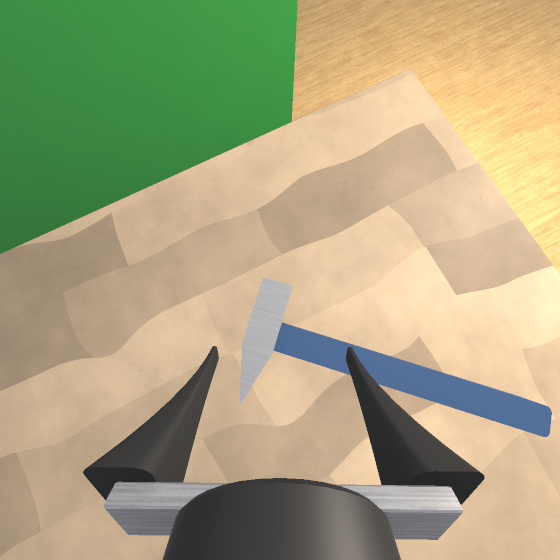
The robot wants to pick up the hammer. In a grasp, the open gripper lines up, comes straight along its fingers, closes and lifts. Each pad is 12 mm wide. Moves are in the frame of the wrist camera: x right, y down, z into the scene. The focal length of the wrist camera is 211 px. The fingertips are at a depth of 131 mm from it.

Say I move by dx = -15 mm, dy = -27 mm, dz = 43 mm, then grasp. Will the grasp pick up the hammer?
Yes
